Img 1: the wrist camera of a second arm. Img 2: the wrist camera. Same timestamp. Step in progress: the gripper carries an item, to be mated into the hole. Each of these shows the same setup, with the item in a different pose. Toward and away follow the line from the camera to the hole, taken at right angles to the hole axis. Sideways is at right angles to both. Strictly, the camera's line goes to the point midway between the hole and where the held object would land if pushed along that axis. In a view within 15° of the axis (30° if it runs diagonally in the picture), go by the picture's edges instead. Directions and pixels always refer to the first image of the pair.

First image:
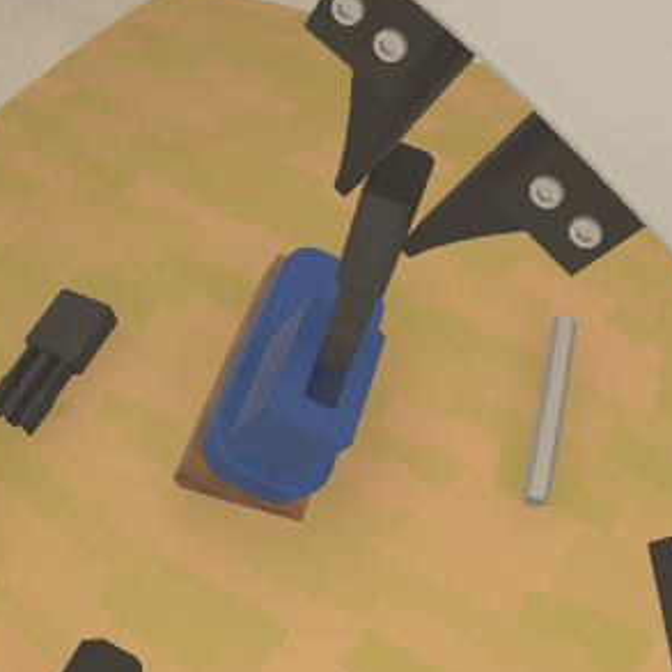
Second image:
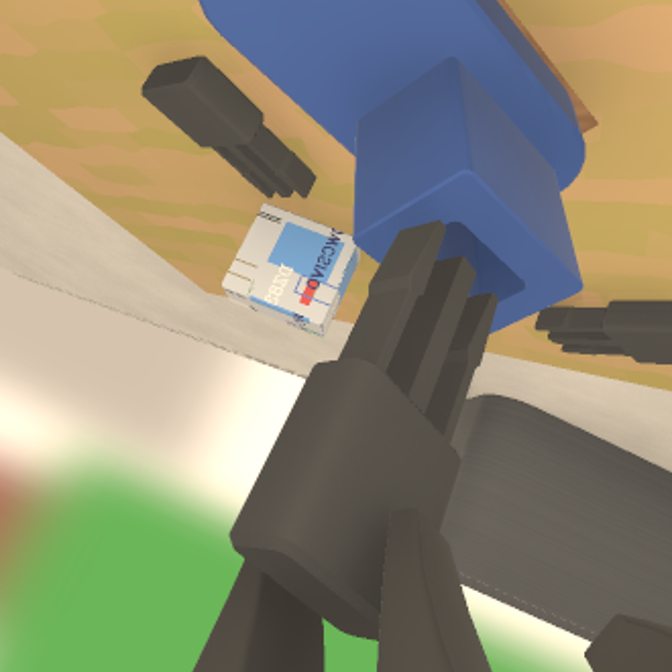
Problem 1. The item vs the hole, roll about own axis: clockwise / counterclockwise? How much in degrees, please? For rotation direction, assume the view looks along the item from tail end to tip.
clockwise, 4 degrees

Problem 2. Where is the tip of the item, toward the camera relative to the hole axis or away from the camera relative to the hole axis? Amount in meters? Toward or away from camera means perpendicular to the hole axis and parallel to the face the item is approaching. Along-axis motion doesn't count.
away, 0.0050 m
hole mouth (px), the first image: (331, 368)
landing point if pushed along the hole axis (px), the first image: (336, 347)
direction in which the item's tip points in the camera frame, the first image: [-0.25, 0.64, 0.73]
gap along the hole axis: 0.0037 m

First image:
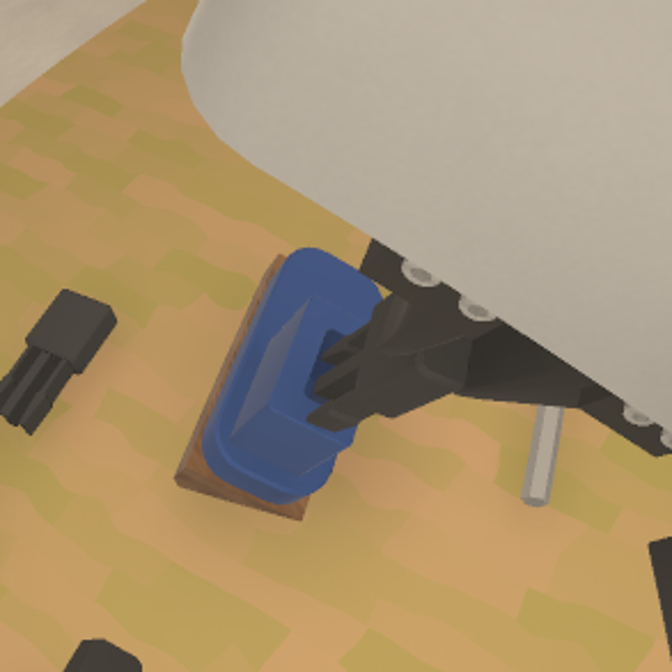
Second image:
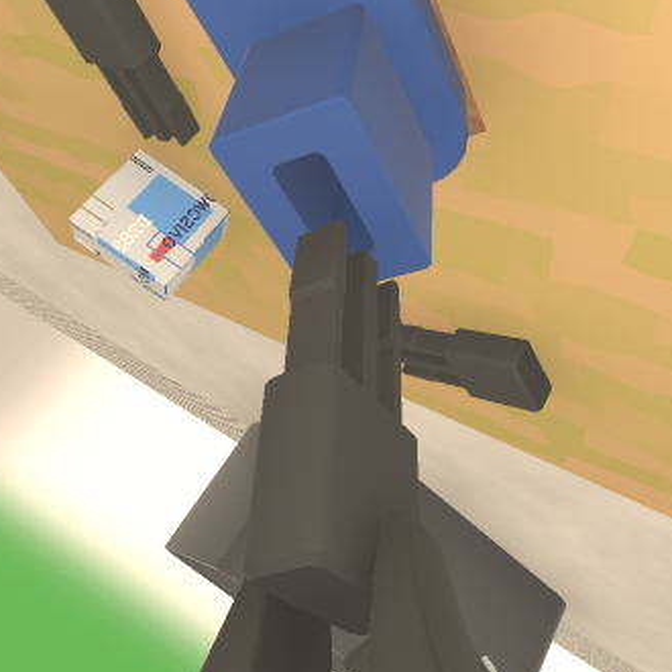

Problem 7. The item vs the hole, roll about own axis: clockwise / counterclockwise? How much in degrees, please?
counterclockwise, 7 degrees

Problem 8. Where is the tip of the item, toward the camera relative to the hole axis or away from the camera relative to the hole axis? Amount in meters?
toward, 0.0069 m
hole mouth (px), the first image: (331, 368)
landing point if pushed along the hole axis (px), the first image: (322, 397)
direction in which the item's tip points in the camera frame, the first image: [-0.48, 0.28, 0.83]
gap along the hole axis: 0.0034 m

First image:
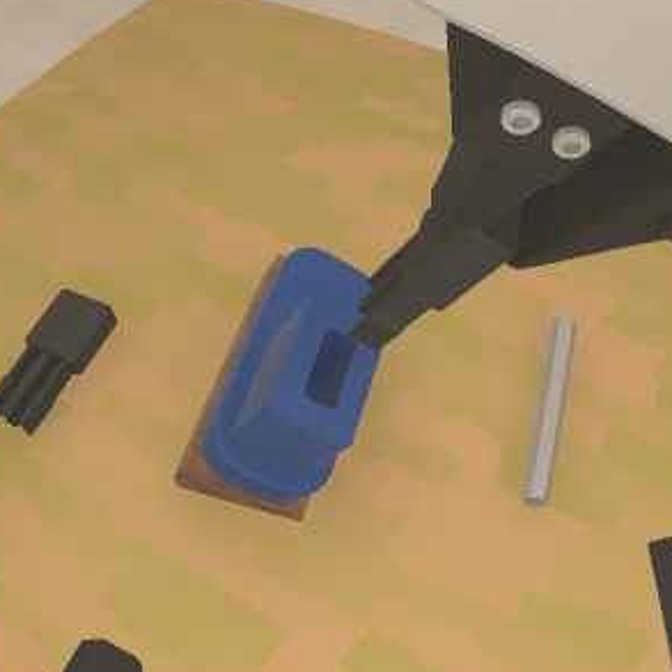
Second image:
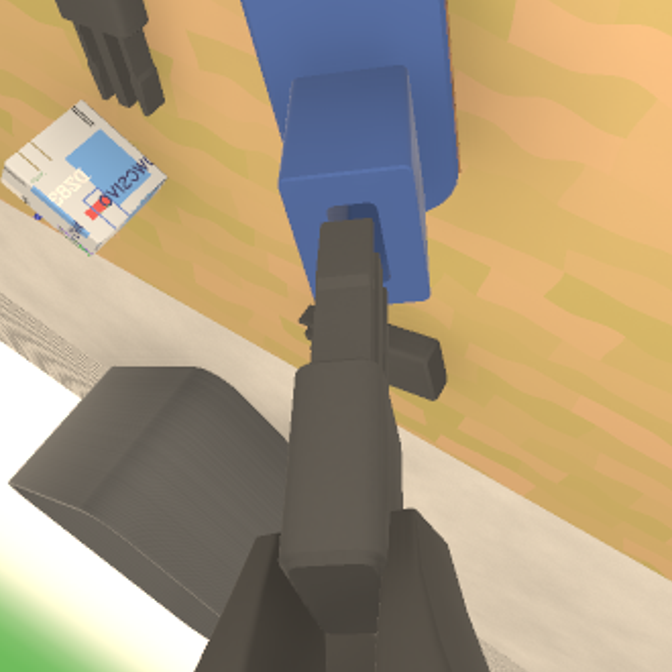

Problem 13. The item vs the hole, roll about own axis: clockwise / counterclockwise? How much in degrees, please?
0 degrees

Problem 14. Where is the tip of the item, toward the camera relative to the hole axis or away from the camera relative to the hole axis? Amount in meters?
away, 0.0097 m
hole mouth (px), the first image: (331, 368)
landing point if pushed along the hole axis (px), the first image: (347, 336)
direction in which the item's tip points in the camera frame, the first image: [-0.47, 0.37, 0.80]
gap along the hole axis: 0.0128 m

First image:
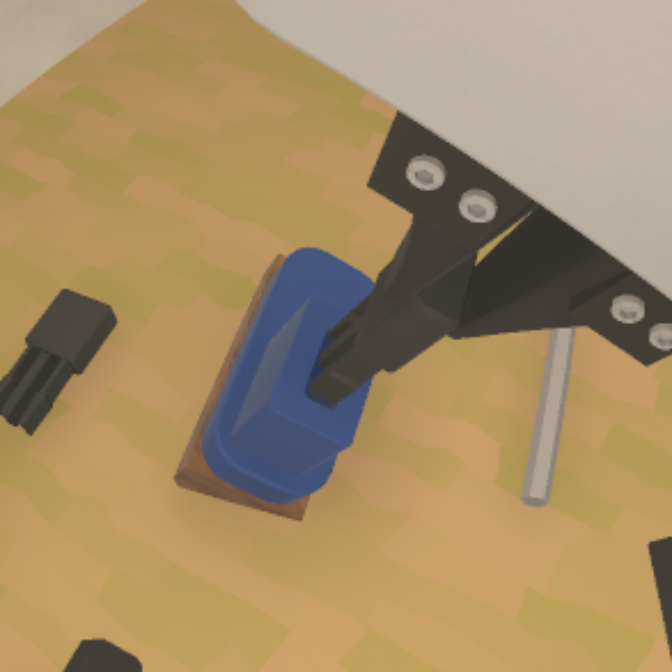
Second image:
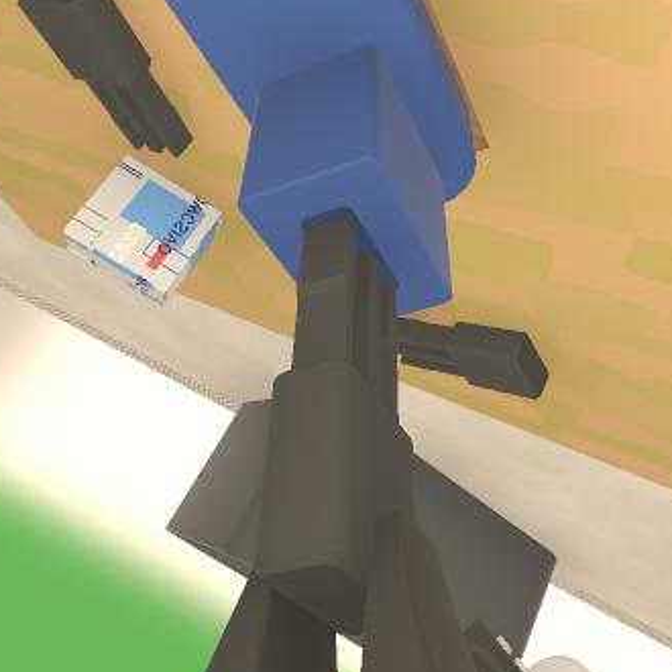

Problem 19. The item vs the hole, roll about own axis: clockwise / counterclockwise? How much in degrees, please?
0 degrees

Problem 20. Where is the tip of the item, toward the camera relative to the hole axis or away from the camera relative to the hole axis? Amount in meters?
0.0000 m
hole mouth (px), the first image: (331, 368)
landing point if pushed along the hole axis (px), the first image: (331, 368)
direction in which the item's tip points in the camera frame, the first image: [-0.47, 0.37, 0.80]
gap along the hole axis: 0.0011 m

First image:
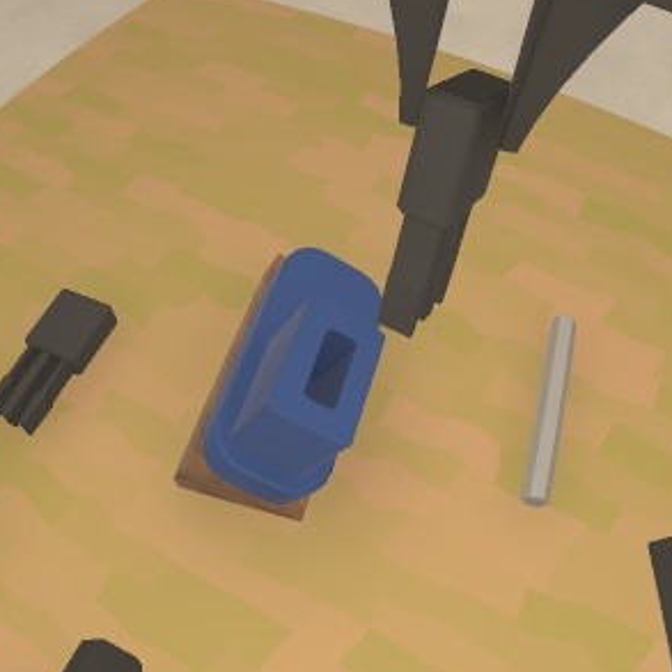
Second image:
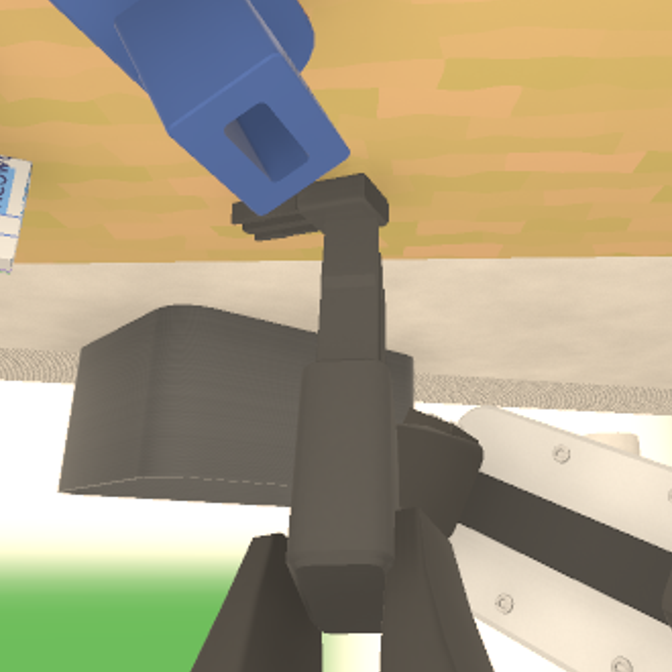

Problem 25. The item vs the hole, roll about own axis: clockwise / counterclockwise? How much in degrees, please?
clockwise, 19 degrees

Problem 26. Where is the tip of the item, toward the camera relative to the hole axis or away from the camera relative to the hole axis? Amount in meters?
away, 0.0038 m
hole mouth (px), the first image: (331, 368)
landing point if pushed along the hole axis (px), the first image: (345, 364)
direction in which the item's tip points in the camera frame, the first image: [-0.20, 0.76, 0.62]
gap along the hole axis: 0.0301 m

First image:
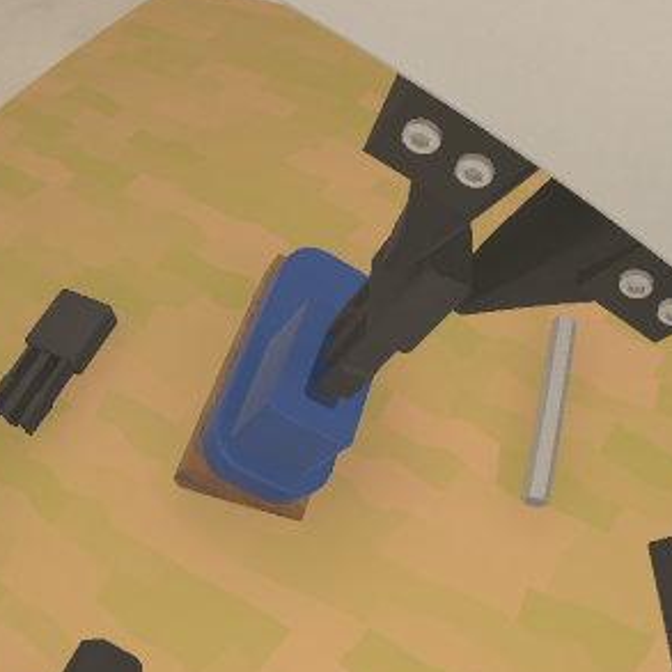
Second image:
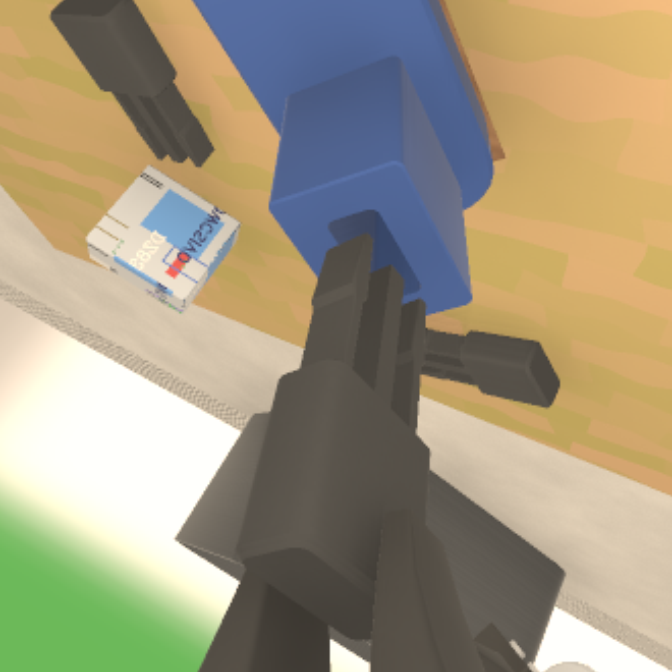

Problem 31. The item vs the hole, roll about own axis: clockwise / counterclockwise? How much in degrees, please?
counterclockwise, 10 degrees

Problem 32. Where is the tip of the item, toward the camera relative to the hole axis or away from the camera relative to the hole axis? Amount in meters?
toward, 0.0003 m
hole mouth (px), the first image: (331, 368)
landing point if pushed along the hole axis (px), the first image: (331, 369)
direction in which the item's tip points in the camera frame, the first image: [-0.44, 0.47, 0.76]
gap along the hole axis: 0.0041 m
